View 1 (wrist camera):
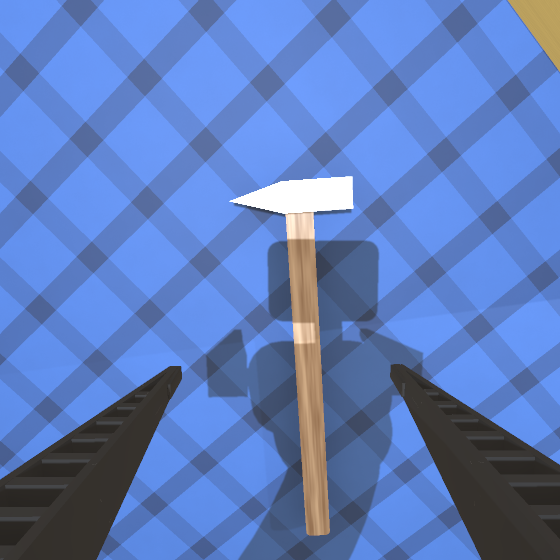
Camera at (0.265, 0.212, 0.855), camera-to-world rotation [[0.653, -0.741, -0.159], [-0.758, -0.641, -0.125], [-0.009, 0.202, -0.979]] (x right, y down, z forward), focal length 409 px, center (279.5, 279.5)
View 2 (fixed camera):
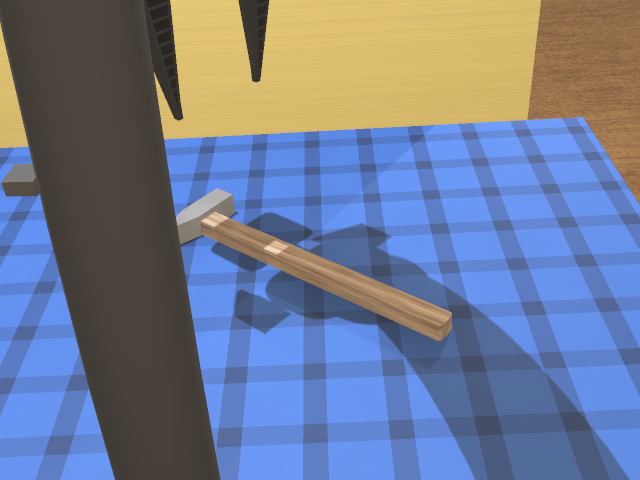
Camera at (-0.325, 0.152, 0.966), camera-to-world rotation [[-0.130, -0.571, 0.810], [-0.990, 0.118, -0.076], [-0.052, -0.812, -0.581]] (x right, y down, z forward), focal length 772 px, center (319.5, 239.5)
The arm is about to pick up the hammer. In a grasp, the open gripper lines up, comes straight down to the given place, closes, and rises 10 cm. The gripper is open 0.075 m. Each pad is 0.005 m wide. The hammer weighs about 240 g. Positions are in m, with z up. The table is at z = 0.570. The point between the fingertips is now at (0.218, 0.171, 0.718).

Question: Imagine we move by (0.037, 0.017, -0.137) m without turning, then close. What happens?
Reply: It's held firmly, and lifts cleanly.
